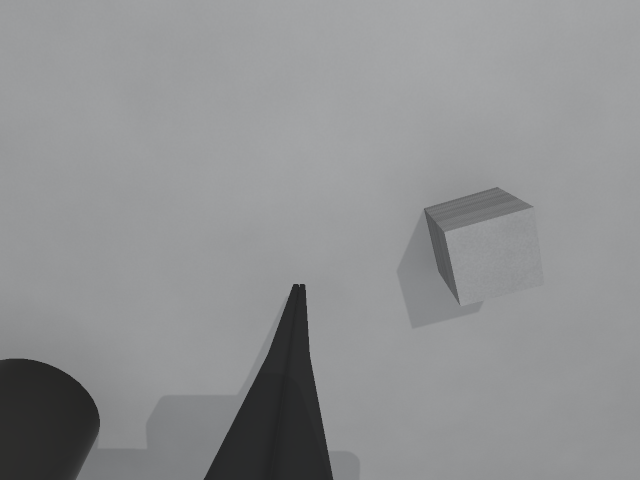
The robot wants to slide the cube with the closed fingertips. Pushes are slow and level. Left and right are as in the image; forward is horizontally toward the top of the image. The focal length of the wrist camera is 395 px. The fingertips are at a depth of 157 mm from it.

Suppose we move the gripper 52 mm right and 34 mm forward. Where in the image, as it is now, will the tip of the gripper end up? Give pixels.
[439, 220]

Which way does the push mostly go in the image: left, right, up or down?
right

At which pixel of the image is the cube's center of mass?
[479, 243]

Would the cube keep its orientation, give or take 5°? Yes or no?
No

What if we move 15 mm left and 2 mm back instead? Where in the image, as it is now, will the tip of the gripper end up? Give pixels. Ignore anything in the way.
[261, 306]
